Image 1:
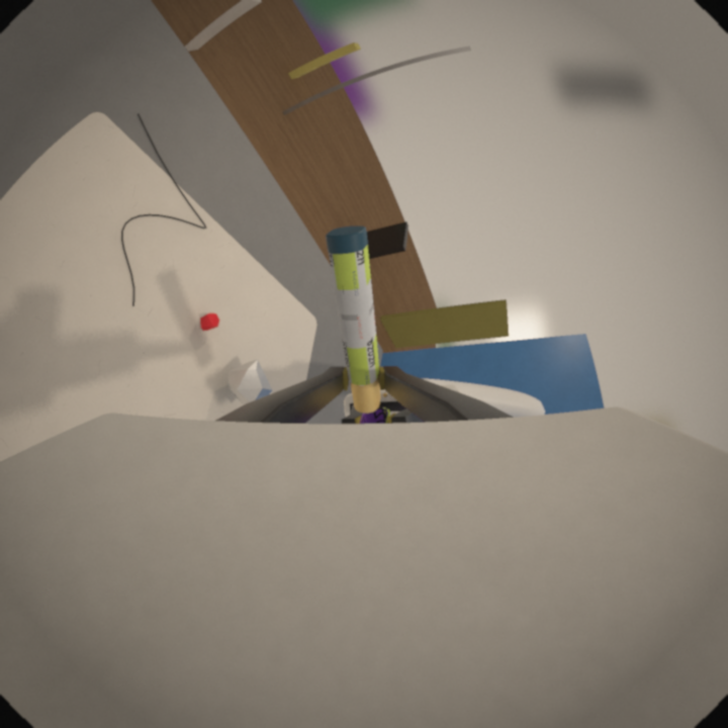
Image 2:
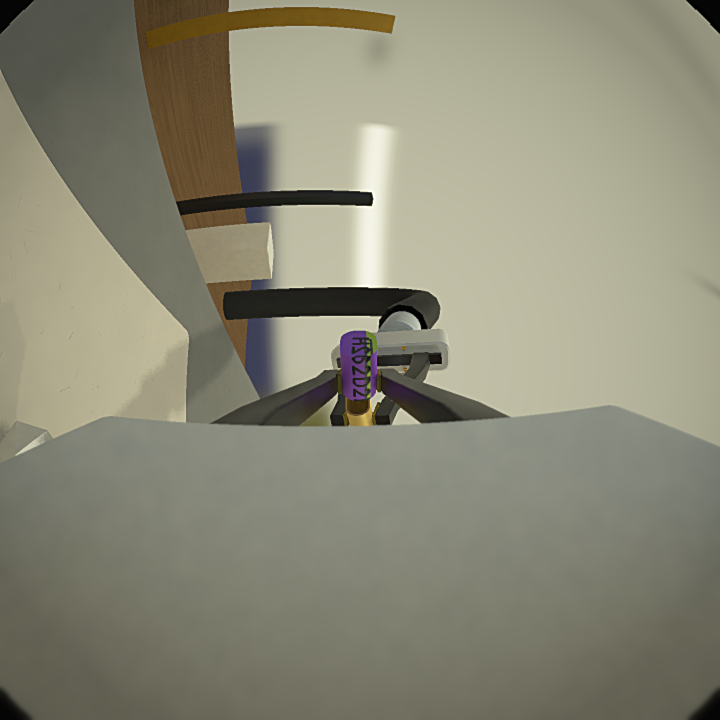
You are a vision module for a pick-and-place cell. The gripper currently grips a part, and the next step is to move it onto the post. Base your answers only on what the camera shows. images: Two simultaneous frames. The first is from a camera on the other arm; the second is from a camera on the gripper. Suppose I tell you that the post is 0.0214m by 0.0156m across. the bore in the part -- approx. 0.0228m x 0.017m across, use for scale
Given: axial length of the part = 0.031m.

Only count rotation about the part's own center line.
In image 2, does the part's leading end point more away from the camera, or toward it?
away
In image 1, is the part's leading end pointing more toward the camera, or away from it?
toward
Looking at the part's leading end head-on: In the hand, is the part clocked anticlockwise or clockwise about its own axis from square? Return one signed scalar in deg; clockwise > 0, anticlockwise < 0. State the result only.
0
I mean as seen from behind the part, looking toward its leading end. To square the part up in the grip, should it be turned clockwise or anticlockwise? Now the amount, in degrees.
0°
